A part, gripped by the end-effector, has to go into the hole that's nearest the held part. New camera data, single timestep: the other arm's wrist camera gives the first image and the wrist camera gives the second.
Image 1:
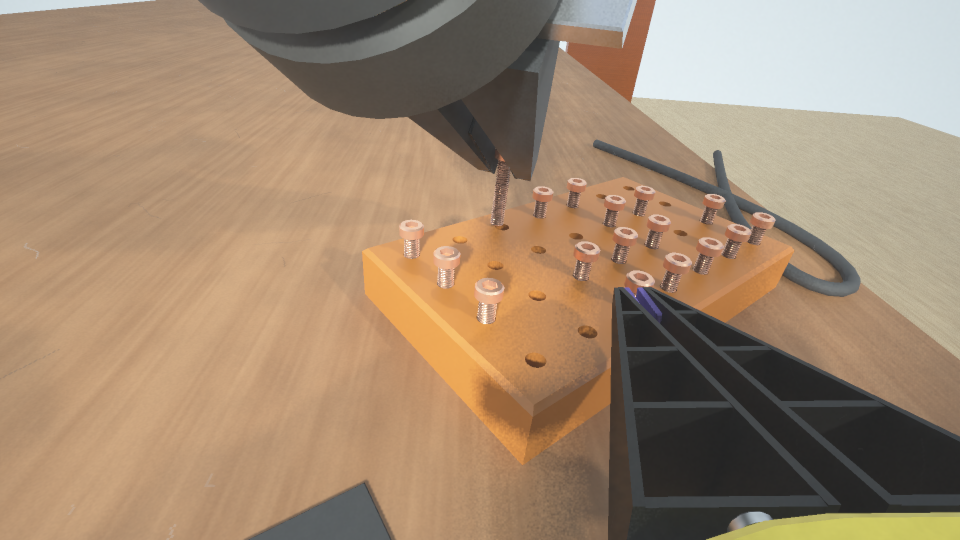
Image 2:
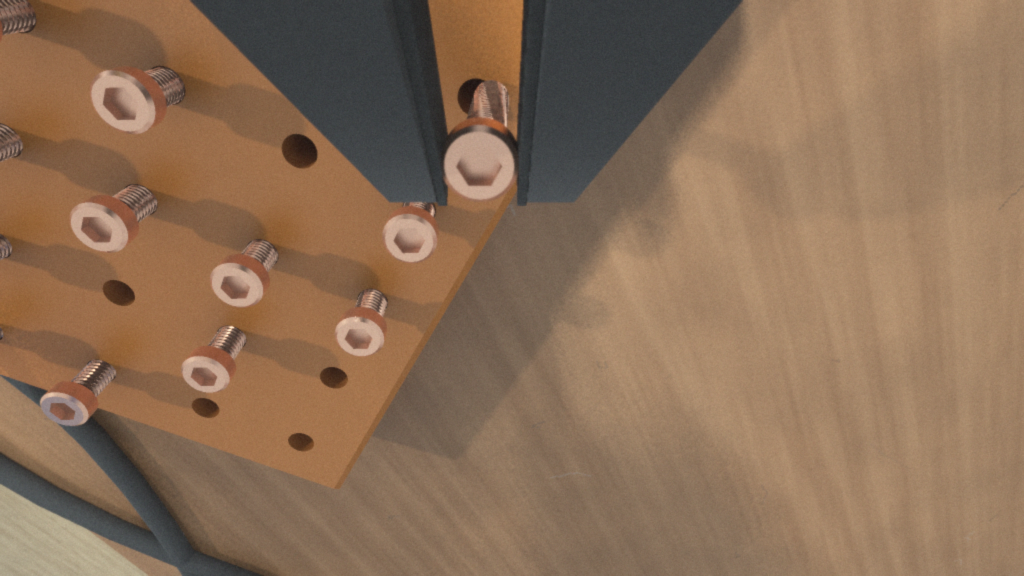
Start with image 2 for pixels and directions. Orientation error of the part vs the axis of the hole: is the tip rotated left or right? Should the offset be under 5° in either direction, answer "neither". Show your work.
Tip at (491, 97)
30 mm back along its center line: (481, 154)
If it were straight, that would be at (487, 152)
The difference has a component of 5.8 px left
At about 8.16 px/mm, that's 5.8 / 8.16 = 0.7 mm
Its rear end leans asin(0.7 / 30) = 1° that way, so its tip points right
=> neither

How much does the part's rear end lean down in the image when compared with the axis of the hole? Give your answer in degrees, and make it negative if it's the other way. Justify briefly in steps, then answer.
Tip at (491, 97)
30 mm back along its center line: (481, 154)
If it were straight, that would be at (487, 152)
The difference has a component of 1.7 px down in the image
At about 8.02 px/mm, that's 1.7 / 8.02 = 0.2 mm
Its rear end leans asin(0.2 / 30) = 0° that way
=> 0

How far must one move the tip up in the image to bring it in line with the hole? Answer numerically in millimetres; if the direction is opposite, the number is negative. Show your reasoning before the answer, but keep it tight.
Tip at (491, 97), hole at (476, 97)
Gap along the axis ≈ 1.2 mm
Pushed straight in, it lands at (491, 96)
Its miss has a component of 1.6 px up in the image
Scale that way ≈ 6.09 px/mm
Offset = 1.6 / 6.09 = 0.3 mm
=> -0.3
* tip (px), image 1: (496, 223)
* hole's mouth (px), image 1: (502, 226)
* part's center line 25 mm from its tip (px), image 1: (503, 170)
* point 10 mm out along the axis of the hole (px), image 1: (504, 206)
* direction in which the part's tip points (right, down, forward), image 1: [-0.10, 0.84, 0.54]
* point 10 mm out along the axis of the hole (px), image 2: (473, 112)
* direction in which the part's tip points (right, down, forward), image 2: [0.03, -0.53, 0.85]
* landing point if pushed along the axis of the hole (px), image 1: (496, 225)

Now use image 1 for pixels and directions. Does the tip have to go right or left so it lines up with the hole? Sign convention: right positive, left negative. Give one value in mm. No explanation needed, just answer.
+2.6

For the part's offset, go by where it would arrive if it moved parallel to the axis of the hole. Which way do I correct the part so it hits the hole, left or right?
right
